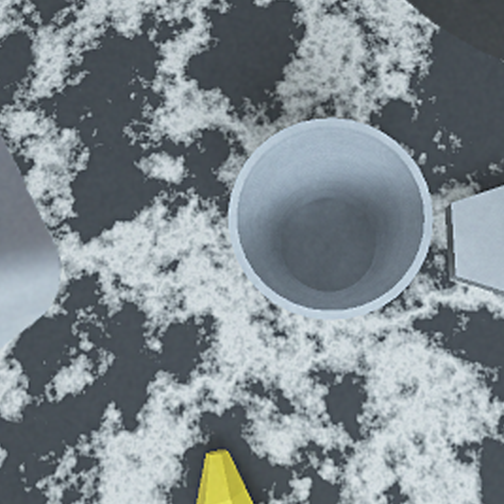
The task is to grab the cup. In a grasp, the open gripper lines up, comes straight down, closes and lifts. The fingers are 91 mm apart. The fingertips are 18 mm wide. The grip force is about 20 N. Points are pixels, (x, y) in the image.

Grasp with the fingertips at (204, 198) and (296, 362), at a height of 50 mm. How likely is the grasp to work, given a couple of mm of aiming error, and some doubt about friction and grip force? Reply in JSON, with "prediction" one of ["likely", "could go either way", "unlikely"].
{"prediction": "unlikely"}
